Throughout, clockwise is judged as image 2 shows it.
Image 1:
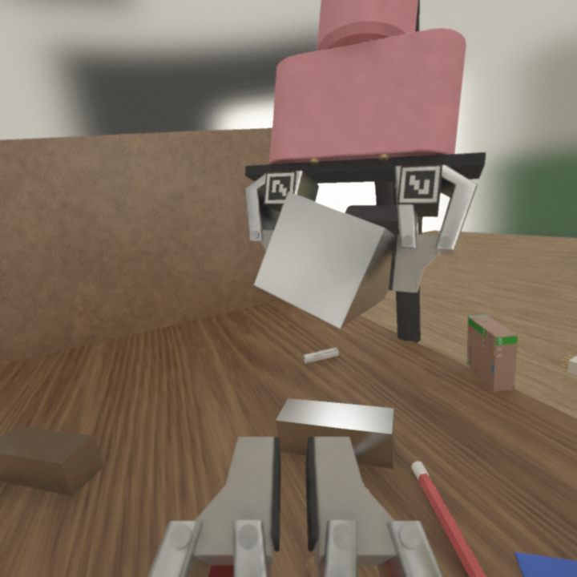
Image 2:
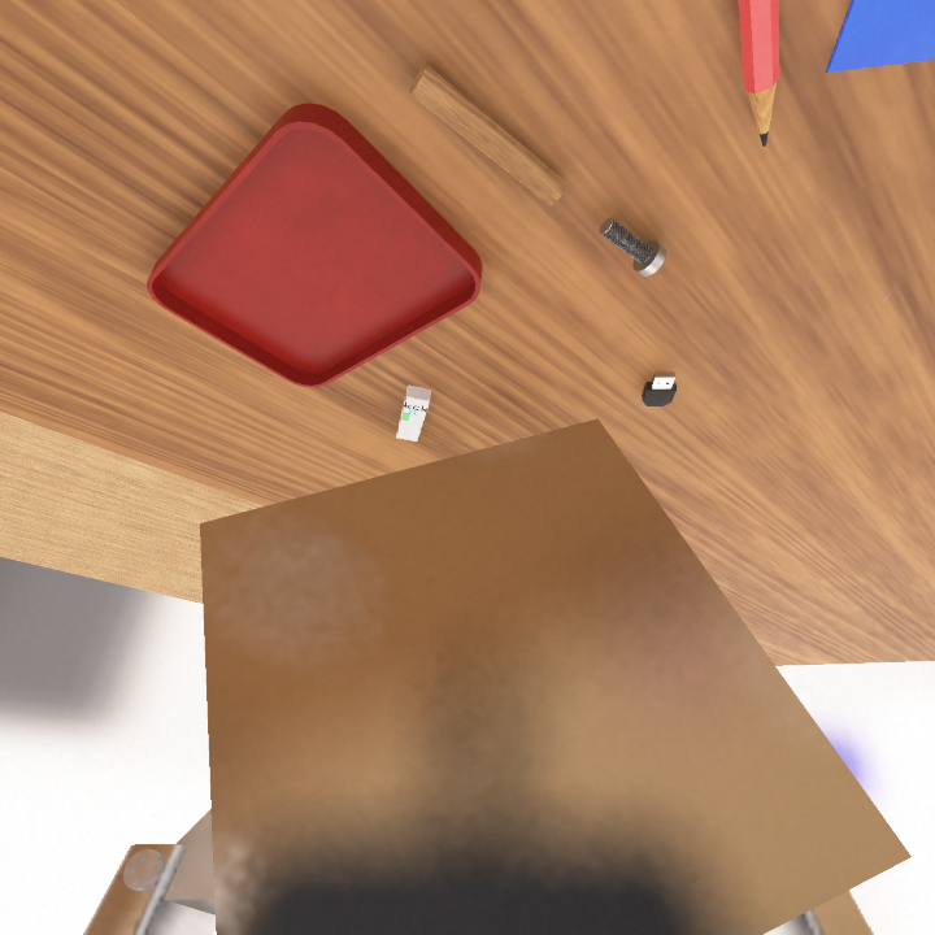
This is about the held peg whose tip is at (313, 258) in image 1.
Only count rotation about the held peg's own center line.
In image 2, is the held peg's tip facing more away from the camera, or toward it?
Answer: away

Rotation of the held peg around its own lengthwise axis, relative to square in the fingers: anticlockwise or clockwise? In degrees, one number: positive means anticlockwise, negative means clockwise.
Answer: 19
